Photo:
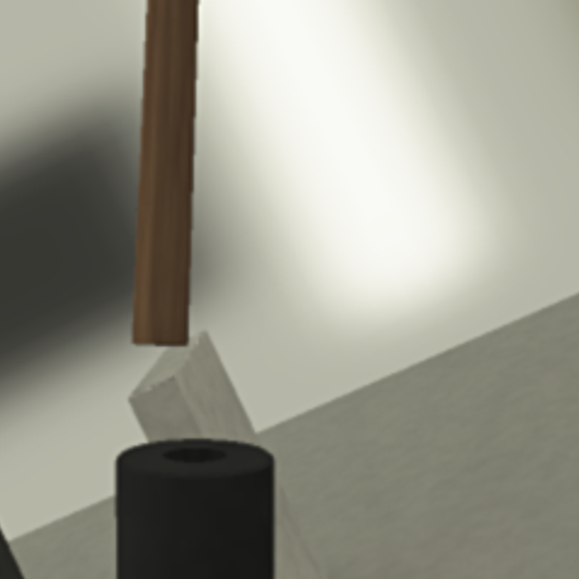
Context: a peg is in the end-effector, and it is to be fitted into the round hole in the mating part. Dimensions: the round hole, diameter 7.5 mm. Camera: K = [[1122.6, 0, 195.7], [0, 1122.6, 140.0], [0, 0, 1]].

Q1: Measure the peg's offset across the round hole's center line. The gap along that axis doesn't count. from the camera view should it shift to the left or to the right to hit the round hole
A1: to the right

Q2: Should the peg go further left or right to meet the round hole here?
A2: right

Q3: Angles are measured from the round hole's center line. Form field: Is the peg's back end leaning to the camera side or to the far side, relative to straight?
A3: The back end leans 10° to the far side.

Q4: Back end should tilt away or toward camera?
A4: toward

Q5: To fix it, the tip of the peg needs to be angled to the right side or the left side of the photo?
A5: It needs to be angled to the right side.

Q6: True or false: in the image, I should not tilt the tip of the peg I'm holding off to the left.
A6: True

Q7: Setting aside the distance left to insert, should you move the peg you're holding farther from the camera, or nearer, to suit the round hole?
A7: Nearer

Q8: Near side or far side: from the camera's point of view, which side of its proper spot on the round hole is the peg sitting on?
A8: Far side
